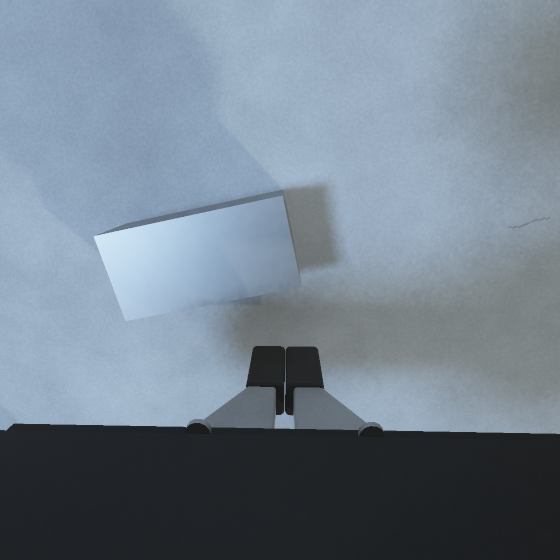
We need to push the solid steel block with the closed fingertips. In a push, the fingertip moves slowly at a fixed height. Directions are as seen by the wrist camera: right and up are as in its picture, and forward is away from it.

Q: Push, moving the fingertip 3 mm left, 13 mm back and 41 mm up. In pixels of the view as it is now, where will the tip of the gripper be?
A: [276, 232]

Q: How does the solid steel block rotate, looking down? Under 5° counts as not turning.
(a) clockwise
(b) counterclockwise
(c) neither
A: b

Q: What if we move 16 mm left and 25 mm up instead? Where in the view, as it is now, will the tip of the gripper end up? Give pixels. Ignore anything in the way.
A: [236, 285]

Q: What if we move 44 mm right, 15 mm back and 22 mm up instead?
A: [437, 296]

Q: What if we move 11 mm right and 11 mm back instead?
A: [322, 368]
